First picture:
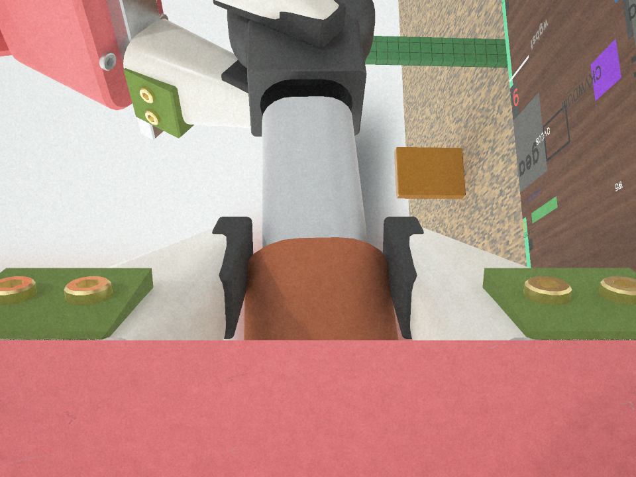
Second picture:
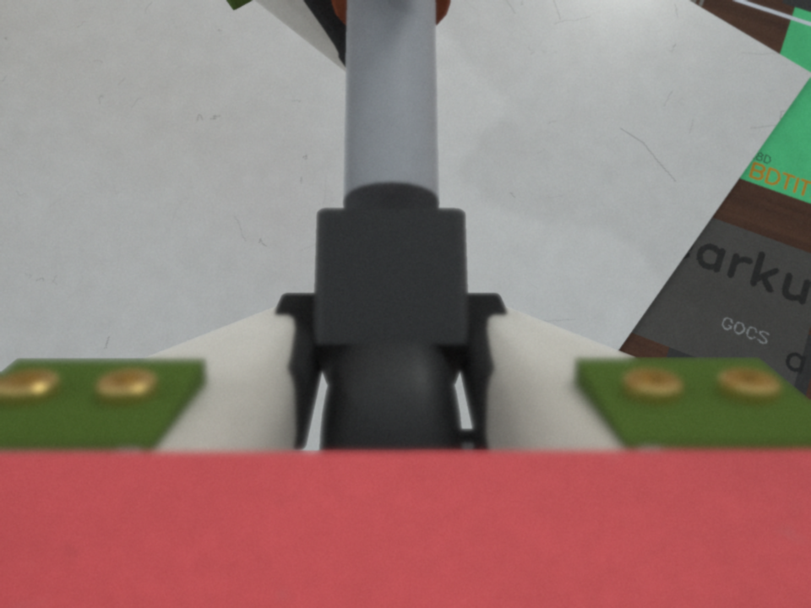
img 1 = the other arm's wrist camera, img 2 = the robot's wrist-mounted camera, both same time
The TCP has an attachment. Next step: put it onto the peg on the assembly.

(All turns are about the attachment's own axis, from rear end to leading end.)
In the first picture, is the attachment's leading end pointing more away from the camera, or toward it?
Toward

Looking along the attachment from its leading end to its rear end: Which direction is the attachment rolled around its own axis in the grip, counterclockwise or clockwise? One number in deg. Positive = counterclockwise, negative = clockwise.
0.0
